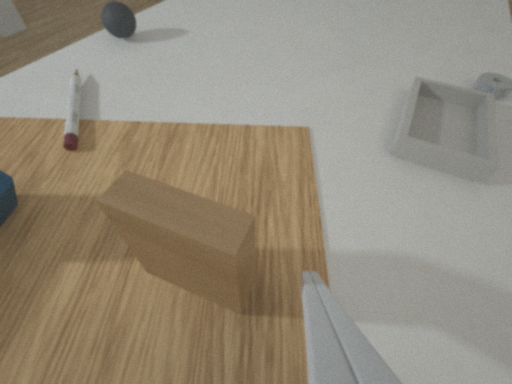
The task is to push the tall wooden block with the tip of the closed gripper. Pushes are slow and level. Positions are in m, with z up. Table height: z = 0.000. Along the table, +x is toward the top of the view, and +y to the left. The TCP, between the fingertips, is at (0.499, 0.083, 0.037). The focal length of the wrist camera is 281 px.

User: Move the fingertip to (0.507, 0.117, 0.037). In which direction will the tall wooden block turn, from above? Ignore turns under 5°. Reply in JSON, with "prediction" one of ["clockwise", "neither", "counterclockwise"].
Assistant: {"prediction": "neither"}

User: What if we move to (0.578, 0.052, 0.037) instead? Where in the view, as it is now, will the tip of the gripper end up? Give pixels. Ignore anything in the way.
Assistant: (339, 164)

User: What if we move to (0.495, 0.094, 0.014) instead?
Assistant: (281, 303)

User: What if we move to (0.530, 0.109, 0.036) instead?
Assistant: (253, 226)

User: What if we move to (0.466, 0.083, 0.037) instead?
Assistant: (317, 356)
